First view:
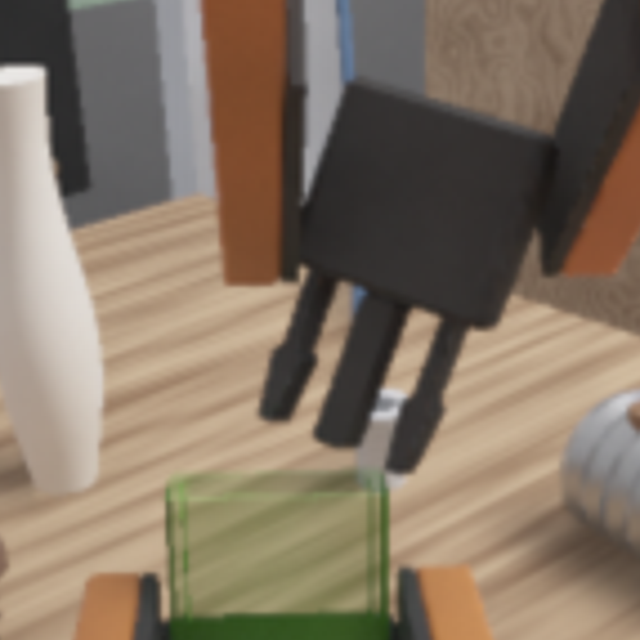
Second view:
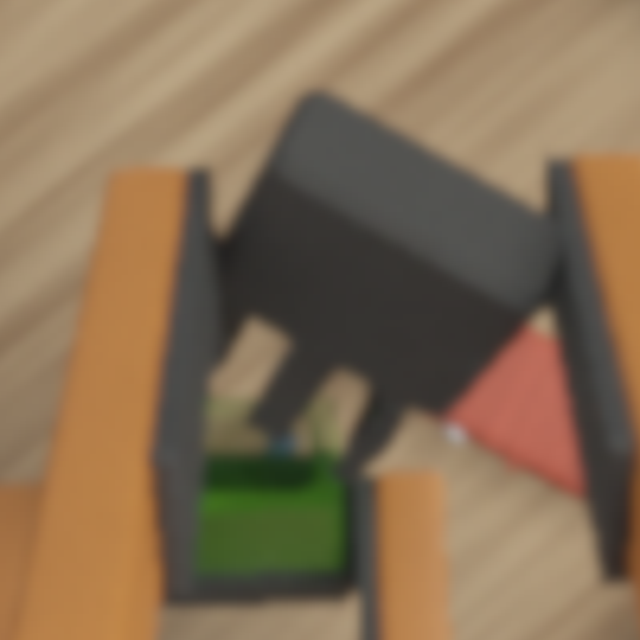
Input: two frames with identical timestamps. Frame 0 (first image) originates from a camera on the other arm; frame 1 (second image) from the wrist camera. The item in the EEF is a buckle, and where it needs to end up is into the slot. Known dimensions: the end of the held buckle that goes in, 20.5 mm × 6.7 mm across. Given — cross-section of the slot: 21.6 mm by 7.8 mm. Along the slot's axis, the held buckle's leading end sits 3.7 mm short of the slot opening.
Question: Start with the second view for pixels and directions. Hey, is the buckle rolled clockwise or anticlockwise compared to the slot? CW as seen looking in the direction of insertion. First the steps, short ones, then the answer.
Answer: Across its leading end, its midline runs from [188, 359] to [362, 456]
Matched to the slot, that would run from [178, 396] to [369, 419]
So it's rolled about 25° clockwise
Answer: Clockwise

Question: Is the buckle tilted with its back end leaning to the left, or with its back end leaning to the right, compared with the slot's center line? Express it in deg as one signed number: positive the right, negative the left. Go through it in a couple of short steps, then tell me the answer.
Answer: Leading end at [275, 408]
30 mm back along its center line: [386, 250]
If it were straight, that would be at [254, 268]
The difference has a component of 134.0 px to the right
At about 12.52 px/mm, that's 134.0 / 12.52 = 10.7 mm
Its back end leans asin(10.7 / 30) = 21° that way, so its leading end points to the left
Answer: 21

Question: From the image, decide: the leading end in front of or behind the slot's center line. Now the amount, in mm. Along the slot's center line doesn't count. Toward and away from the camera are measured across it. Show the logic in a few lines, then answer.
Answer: The second view: leading end at [275, 408], slot at [203, 454]
The first view: leading end at [335, 444], slot at [276, 484]
Let g be the gap along the axis, d the offset away from the second view's camera, and s the offset to the right in the second view
s ≈ 7.4 mm
In the second view it looks 2.4 mm out along the axis: 0.35 g + 0.93 d - 0.05 s = 2.4
In the first view it looks 4.4 mm out along the axis: 0.96 g + 0.28 d + 0.06 s = 4.4
Solving: g = 3.7 mm, d = 1.6 mm
Answer: Behind, 1.6 mm

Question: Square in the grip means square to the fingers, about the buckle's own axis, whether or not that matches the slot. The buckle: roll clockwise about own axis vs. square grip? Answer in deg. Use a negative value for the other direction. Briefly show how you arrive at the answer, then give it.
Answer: Across its leading end, its midline runs from [188, 359] to [362, 456]
Square in the fingers, that would run from [178, 395] to [369, 420]
So it's rolled about 24° clockwise
Answer: 24
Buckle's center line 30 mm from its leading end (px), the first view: [427, 191]
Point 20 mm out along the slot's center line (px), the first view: [272, 309]
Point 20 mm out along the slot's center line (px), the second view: [183, 372]
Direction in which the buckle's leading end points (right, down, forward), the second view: [-0.32, 0.54, 0.78]
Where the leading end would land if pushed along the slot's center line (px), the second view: [277, 422]
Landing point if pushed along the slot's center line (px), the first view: [335, 475]
